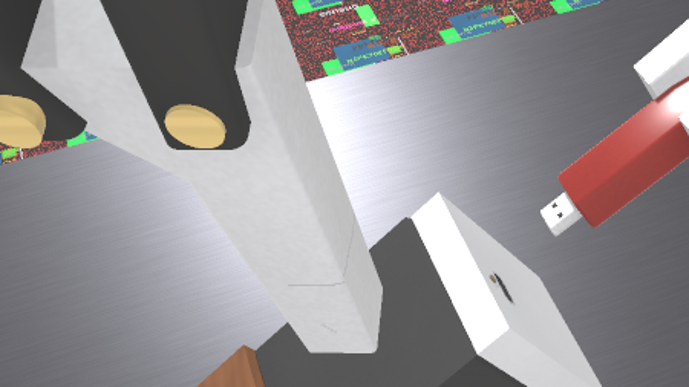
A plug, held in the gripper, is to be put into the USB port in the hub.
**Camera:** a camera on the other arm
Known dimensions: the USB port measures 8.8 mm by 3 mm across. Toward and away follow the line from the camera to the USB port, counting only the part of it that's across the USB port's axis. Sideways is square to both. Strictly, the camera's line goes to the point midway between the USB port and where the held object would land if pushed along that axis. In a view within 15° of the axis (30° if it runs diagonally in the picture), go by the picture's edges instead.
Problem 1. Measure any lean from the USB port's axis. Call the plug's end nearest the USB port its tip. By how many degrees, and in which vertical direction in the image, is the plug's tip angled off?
2° up
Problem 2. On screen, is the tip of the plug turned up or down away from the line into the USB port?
up
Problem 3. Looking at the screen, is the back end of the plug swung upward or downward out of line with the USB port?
downward
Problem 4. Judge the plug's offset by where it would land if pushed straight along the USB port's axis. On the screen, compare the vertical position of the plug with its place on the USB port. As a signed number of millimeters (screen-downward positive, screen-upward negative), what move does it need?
+4 mm
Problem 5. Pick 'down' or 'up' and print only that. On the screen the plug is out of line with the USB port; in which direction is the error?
up
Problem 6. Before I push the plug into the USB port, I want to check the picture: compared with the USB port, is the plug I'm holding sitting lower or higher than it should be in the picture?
higher
